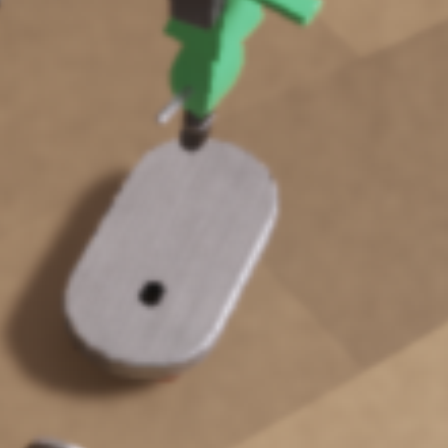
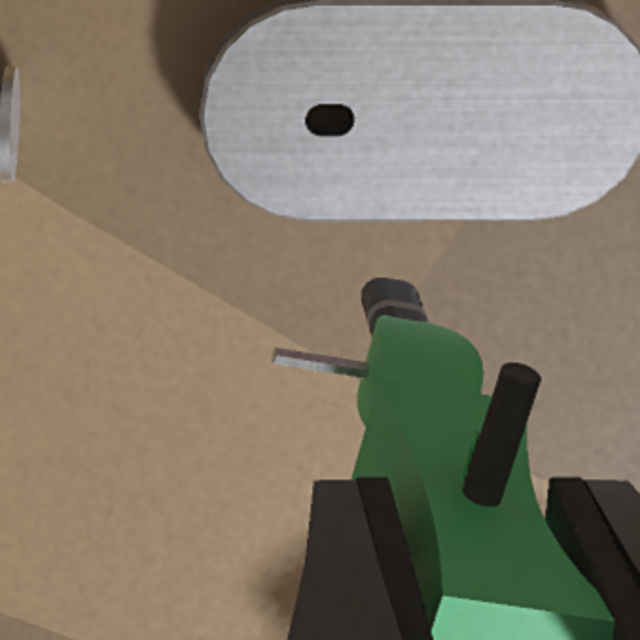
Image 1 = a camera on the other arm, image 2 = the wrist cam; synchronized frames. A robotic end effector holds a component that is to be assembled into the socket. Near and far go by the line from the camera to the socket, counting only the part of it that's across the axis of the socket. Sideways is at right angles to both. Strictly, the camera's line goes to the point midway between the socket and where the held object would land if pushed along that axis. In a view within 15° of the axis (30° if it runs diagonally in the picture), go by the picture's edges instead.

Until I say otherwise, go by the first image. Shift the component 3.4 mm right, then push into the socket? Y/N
No. That move goes the wrong way. Swing the component's rear end 2° left, pivoting on its tip. Twist it 11° counterclockwise, as seen from its rear end. Shift the component 3.4 mm left. Then push it straight in.
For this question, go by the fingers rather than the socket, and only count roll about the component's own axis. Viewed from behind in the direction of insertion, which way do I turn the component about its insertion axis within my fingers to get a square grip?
Anticlockwise
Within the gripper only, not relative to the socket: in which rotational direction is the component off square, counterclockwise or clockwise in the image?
Clockwise
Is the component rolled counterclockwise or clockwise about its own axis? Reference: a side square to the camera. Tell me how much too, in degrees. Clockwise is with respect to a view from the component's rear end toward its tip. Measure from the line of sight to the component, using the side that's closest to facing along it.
Can't tell exactly from this view: somewhere between 45° clockwise and 8° clockwise. I'd look again from closer, or from another side.
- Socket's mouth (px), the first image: (152, 293)
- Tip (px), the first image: (193, 140)
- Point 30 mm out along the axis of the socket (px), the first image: (165, 149)
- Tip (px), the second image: (389, 295)
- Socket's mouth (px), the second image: (329, 120)
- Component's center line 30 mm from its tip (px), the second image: (469, 536)
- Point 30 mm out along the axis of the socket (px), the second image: (373, 244)
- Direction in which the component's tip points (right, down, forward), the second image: [-0.01, -0.38, 0.92]
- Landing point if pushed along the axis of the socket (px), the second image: (338, 151)
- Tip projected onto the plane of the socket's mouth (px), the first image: (176, 296)
